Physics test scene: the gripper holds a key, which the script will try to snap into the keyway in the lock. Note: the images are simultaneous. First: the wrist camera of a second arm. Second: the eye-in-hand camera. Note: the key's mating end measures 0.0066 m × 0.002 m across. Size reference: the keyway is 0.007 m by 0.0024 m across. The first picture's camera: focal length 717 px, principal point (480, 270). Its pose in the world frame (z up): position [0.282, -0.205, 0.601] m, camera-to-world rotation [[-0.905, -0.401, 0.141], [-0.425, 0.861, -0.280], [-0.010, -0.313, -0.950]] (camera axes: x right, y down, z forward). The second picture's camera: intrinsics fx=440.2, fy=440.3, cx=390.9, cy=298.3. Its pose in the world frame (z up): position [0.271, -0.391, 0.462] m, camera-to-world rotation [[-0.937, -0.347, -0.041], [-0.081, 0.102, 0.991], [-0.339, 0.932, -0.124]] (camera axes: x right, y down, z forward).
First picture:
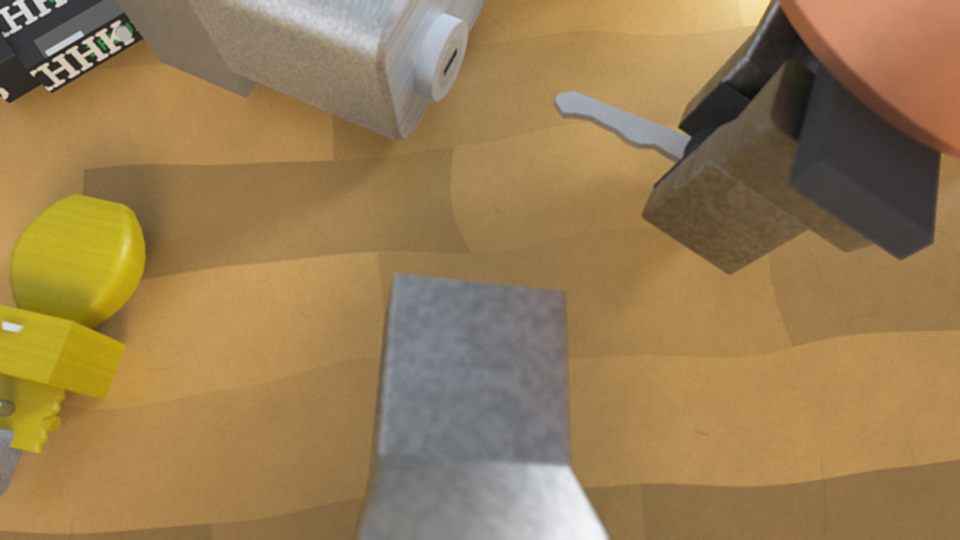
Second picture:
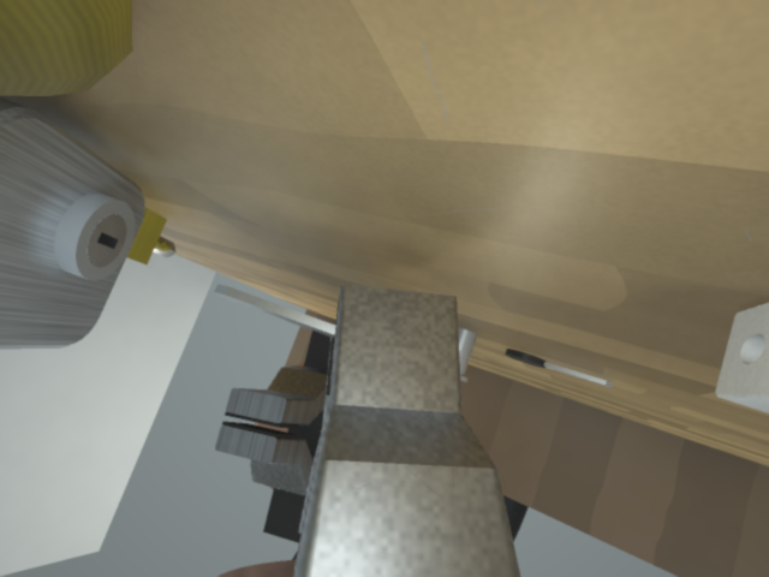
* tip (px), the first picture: (555, 99)
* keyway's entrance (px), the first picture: (450, 61)
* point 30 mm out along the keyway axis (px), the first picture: (570, 110)
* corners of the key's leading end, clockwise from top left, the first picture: (558, 93), (556, 99), (553, 105), (554, 100)
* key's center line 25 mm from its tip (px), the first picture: (661, 142)
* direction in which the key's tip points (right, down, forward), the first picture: [-0.91, -0.40, 0.14]
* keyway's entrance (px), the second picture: (108, 240)
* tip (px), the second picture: (217, 289)
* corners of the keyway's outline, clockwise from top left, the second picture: (101, 232), (118, 239), (114, 249), (96, 242)
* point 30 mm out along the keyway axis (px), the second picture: (235, 287)
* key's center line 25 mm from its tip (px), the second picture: (321, 327)
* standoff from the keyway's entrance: 26.3 mm
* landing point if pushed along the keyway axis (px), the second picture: (104, 248)
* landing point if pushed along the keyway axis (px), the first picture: (449, 57)
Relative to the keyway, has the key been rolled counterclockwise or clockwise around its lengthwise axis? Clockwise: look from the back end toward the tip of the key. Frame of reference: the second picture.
clockwise
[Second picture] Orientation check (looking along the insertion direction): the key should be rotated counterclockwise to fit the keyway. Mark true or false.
True
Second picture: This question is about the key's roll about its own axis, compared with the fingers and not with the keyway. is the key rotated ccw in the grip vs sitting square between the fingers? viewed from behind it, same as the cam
yes
